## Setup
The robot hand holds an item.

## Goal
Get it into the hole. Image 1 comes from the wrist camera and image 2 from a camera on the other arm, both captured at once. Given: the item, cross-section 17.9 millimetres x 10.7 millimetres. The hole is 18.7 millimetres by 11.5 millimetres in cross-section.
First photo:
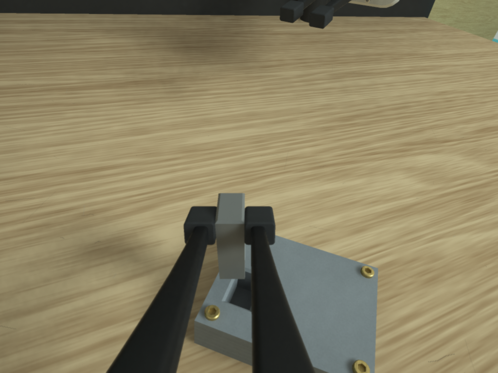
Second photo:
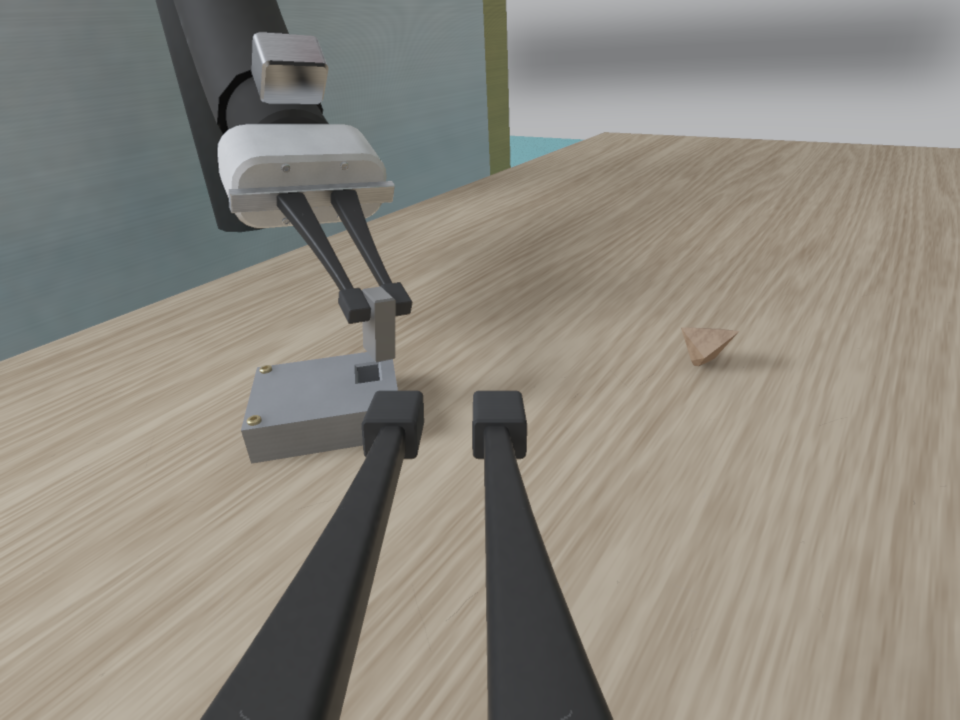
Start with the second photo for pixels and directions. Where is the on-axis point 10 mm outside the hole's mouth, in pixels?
(365, 355)
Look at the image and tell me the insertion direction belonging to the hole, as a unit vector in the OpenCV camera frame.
[0.05, 0.87, 0.49]
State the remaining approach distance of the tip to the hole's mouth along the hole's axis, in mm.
10.8 mm
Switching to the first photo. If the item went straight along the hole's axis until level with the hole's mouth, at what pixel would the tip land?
(231, 278)
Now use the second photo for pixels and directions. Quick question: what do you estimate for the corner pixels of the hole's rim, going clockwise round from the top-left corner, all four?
(356, 365), (378, 362), (379, 379), (357, 382)
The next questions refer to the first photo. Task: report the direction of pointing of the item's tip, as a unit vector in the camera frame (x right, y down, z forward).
[0.00, 0.79, 0.61]
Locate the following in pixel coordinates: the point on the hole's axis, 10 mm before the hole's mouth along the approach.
(246, 274)
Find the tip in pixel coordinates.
(233, 263)
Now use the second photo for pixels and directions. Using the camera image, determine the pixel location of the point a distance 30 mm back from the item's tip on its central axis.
(378, 300)
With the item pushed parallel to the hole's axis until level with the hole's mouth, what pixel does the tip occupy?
(382, 372)
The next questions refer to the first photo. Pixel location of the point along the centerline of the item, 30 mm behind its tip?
(230, 213)
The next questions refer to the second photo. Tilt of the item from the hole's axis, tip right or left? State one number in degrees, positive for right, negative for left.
-7
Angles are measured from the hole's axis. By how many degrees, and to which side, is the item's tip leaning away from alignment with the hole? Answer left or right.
7 degrees, left
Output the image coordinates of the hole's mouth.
(368, 372)
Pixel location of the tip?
(379, 354)
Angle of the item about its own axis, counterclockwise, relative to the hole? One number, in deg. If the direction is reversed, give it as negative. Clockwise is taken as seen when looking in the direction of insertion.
18
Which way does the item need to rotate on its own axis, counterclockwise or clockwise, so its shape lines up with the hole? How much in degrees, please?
clockwise, 18°
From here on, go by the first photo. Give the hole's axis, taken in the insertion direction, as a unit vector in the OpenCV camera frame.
[-0.11, 0.76, 0.64]
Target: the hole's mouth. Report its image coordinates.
(244, 287)
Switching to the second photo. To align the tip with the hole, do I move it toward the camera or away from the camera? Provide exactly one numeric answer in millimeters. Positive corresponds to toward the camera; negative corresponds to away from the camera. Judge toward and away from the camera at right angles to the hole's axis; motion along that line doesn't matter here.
-2.4
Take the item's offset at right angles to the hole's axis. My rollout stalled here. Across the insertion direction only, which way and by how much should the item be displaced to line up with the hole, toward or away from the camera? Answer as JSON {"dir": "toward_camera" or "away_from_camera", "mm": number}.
{"dir": "away_from_camera", "mm": 2.4}
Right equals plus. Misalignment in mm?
7.2 mm
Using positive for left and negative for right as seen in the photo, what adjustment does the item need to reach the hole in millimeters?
+7.2 mm
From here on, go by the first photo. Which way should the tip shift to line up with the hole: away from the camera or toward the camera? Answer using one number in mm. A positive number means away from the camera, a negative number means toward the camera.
-3.7
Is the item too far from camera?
Yes
